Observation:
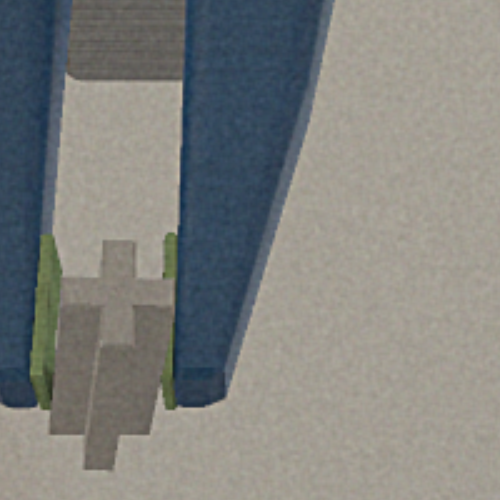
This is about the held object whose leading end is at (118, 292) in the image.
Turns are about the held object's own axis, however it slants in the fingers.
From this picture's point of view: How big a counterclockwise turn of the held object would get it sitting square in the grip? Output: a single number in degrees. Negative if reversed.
-2
